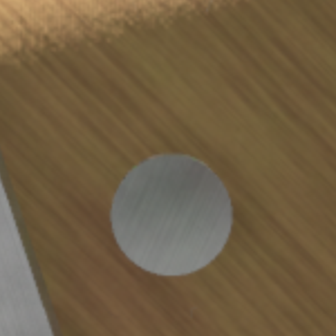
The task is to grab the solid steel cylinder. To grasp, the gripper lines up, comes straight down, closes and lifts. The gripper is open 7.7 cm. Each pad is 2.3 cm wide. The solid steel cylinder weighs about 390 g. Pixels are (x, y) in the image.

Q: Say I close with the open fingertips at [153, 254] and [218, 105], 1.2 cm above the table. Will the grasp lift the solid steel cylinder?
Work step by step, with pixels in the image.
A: Way in: a finger hits the solid steel cylinder at [175, 268].
Answer: No.
